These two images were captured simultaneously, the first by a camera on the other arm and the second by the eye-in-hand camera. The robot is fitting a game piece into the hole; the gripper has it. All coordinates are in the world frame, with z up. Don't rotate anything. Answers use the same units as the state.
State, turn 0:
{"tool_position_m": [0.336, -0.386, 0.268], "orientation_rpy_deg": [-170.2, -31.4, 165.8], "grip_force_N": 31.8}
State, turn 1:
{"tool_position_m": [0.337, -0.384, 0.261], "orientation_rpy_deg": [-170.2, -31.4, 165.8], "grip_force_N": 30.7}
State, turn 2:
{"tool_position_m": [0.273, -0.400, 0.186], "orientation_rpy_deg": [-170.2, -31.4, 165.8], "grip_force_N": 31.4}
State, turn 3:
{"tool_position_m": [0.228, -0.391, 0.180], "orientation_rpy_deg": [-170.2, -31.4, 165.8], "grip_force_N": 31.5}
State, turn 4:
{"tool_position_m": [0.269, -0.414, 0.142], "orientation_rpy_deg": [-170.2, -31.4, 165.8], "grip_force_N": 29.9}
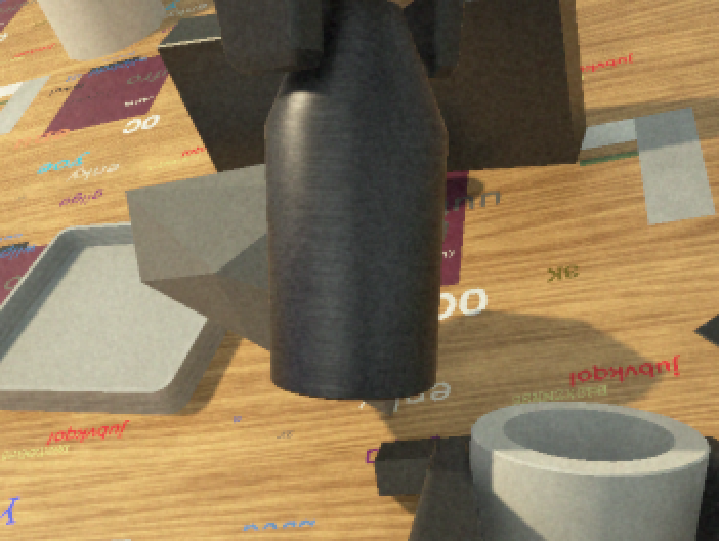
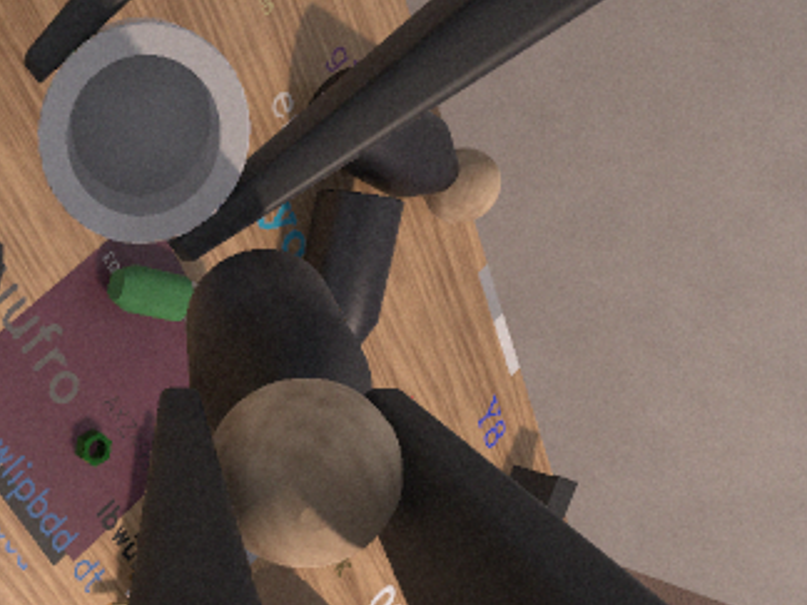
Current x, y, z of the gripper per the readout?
[0.269, -0.414, 0.142]

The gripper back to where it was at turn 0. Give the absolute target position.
[0.336, -0.386, 0.268]

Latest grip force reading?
29.9 N
